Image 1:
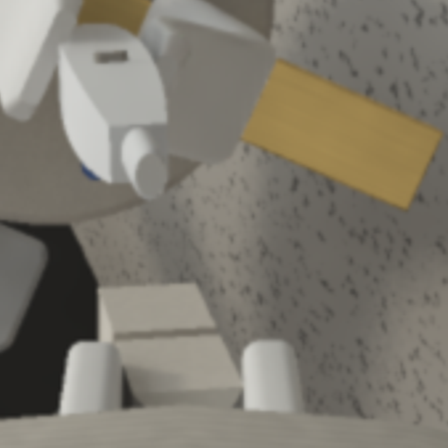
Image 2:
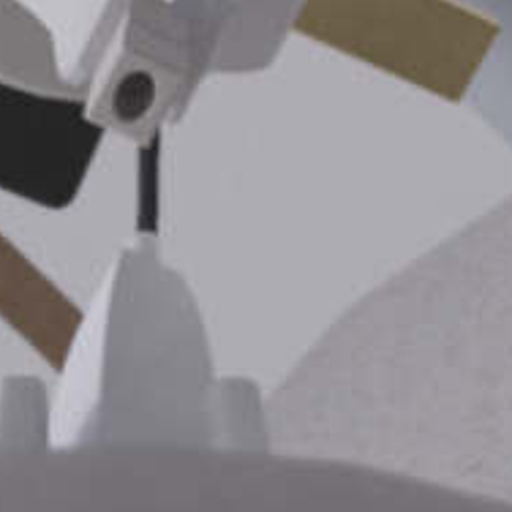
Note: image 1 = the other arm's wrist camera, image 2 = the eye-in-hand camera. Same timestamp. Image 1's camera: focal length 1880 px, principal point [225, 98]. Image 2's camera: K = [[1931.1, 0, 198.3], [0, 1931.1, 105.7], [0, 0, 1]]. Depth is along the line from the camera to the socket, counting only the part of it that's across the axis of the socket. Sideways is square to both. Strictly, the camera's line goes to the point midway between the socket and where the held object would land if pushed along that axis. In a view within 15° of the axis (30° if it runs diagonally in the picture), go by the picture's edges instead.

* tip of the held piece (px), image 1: [150, 175]
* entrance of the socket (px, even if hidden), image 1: [146, 339]
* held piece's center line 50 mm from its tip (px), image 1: [99, 78]
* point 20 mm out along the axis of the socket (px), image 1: [118, 261]
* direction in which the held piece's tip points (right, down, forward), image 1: [0.16, 0.20, -0.97]
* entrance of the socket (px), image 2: [134, 96]
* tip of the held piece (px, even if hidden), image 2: [139, 252]
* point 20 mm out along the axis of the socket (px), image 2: [125, 154]
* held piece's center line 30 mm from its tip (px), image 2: [132, 376]
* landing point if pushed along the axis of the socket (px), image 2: [151, 152]
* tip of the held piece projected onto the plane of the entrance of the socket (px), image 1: [200, 279]
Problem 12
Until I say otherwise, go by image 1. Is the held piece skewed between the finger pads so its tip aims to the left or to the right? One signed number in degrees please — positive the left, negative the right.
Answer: -1
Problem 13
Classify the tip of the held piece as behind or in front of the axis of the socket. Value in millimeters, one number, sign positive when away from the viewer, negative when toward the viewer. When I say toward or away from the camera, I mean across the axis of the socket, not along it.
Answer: -3
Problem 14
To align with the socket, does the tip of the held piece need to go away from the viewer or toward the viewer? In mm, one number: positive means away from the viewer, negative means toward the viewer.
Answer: 3
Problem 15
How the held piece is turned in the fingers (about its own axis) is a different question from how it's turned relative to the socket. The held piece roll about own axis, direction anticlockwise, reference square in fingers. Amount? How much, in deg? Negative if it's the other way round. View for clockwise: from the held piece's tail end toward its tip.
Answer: -27
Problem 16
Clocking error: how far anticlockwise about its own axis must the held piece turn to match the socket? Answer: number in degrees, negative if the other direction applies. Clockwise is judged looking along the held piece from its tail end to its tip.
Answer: 1
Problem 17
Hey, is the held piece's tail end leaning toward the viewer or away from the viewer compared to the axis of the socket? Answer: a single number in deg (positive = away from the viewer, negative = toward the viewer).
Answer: 2
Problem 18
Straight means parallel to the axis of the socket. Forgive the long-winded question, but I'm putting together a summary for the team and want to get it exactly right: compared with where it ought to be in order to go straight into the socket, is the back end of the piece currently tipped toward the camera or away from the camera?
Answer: Away
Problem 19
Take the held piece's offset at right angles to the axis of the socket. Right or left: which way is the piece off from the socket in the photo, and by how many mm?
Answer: Right, 6 mm
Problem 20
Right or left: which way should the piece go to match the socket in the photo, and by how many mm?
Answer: Left, 6 mm
